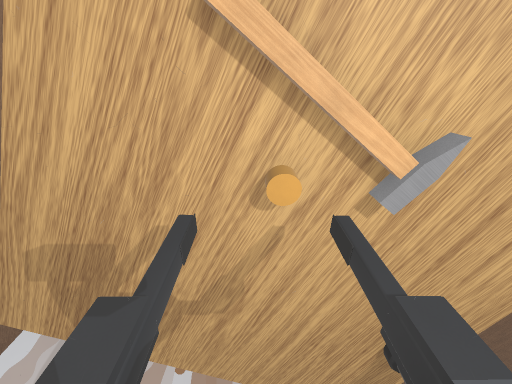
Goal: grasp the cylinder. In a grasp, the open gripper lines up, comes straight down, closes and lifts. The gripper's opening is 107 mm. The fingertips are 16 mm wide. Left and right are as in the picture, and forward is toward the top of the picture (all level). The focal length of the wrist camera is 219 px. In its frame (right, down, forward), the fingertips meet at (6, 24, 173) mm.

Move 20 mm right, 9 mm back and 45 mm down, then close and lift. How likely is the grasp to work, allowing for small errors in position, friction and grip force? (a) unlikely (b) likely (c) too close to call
a

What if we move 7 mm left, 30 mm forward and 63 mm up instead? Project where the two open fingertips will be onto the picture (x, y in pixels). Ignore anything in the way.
(143, 244) and (368, 245)

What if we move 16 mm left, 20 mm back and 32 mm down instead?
(190, 220) and (301, 221)
